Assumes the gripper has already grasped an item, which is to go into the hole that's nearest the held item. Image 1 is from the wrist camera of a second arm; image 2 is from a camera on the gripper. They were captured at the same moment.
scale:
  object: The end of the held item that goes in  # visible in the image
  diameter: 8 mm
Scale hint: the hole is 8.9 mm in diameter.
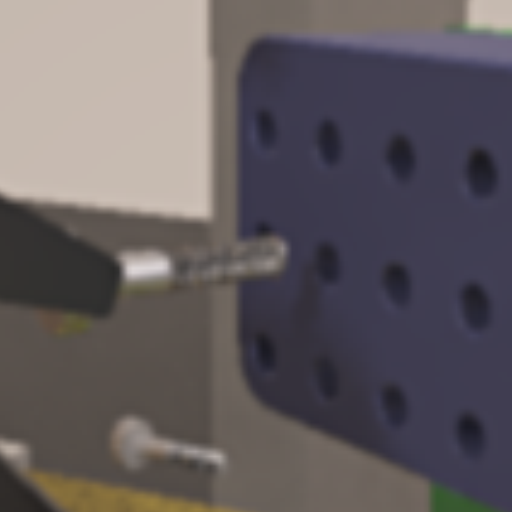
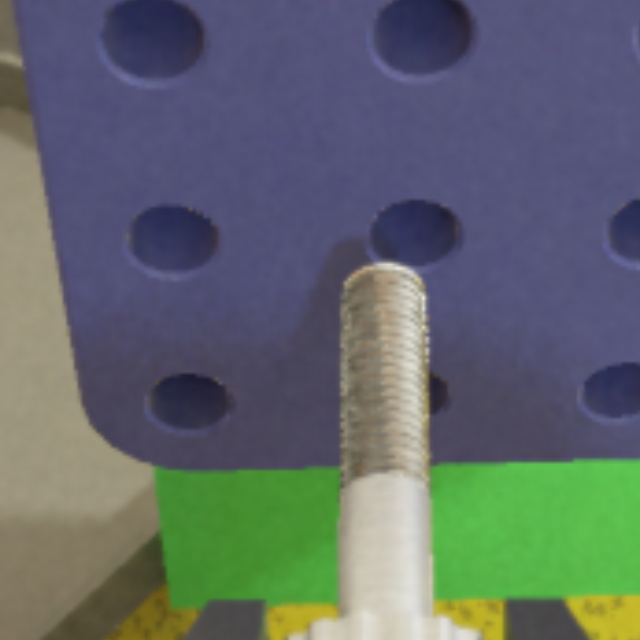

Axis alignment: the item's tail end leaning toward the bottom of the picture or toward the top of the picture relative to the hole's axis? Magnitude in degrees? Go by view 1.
1° down
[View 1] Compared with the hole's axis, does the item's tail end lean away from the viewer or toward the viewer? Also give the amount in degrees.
3° away
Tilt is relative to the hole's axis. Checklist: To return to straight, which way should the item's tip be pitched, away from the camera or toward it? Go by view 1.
The tip should be pitched 3° away from the camera.
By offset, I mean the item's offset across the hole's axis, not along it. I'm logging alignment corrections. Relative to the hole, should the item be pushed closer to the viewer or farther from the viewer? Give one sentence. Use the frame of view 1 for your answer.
It should be pushed closer to the viewer.
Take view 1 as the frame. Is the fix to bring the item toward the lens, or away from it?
Toward the lens, 3 mm.
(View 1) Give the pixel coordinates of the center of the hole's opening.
(326, 265)
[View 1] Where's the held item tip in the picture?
(277, 257)
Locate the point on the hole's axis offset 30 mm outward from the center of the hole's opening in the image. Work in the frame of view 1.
(194, 280)
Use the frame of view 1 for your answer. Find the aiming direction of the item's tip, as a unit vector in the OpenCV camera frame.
[0.85, -0.18, 0.50]
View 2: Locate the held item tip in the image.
(383, 290)
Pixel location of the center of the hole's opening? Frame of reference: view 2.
(414, 238)
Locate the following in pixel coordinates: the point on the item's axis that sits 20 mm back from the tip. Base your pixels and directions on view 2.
(384, 454)
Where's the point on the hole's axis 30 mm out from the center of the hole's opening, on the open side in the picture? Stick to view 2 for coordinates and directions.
(435, 469)
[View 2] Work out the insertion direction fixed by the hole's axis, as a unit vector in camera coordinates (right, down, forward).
[-0.05, -0.77, 0.64]
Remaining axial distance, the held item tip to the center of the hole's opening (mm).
9 mm
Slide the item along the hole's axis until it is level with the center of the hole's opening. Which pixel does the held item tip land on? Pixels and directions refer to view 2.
(378, 224)
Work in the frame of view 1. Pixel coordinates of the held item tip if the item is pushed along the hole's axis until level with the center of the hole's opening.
(316, 253)
